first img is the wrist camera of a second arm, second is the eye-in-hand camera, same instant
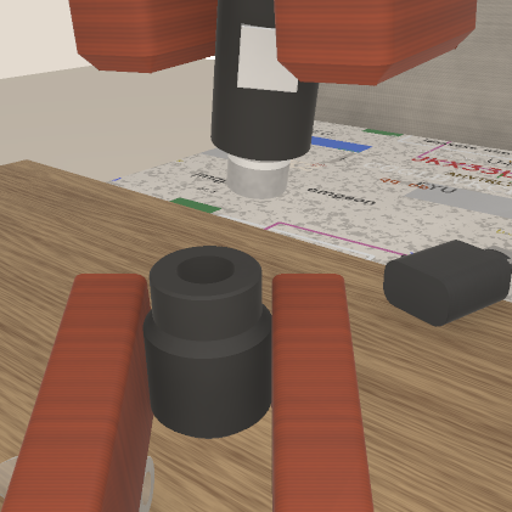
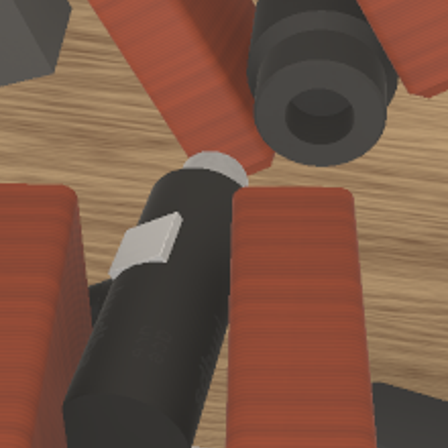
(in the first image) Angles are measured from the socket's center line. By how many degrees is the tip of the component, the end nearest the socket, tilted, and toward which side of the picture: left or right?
5° to the left
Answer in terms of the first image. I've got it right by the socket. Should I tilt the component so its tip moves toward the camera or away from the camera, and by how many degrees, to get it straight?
Tip toward the camera, 4°
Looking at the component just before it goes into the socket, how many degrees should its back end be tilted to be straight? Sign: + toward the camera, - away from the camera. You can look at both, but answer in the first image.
-4°
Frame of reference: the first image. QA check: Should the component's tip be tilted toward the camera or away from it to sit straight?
The tip should be tilted 4° toward the camera.
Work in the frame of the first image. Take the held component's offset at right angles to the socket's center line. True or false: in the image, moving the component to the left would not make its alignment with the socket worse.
True
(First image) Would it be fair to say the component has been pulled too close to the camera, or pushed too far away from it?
pulled
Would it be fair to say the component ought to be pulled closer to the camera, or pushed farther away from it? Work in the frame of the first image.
pushed
